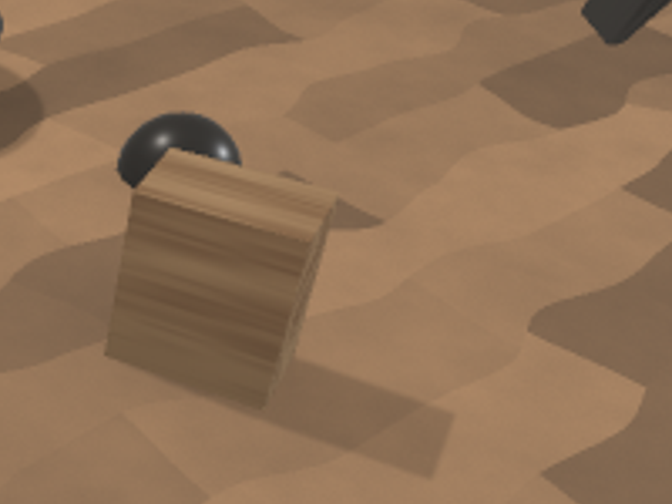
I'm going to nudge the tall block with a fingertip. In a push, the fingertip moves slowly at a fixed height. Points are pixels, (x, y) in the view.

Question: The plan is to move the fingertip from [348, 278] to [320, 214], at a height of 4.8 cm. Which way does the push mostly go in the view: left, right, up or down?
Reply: up

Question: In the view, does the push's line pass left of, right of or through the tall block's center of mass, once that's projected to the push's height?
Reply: Right of it

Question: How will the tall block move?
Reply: It slides, and turns counterclockwise by about 20° (seen from above).
